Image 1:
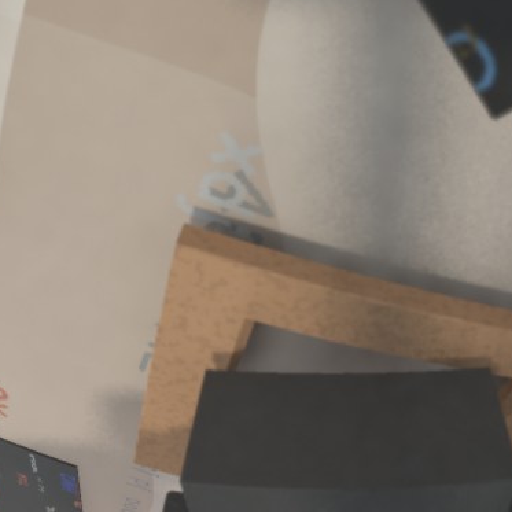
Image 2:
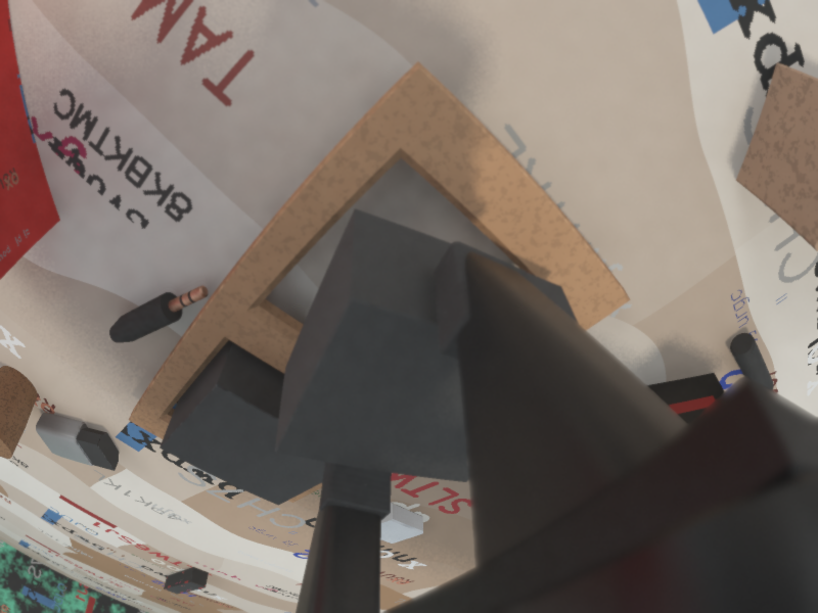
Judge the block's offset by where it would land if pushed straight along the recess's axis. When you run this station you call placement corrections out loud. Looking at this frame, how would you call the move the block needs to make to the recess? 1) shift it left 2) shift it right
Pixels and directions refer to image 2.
1
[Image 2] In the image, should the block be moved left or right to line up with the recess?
Left
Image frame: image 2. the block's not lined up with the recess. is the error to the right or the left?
to the right
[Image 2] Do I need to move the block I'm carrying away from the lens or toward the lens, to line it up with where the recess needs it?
I need to move it toward the lens.
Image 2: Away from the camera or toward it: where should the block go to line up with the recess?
Toward it
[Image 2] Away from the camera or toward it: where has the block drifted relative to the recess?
Away from it
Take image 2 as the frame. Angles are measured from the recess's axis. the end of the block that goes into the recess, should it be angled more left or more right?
right
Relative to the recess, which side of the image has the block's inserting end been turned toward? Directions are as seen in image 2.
Left
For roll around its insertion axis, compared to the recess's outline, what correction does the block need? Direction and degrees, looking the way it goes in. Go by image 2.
Clockwise 19°
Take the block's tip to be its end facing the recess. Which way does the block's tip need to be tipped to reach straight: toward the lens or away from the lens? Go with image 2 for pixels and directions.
Away from the lens, by 4°.
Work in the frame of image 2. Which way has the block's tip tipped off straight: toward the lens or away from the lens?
Toward the lens, by 4°.
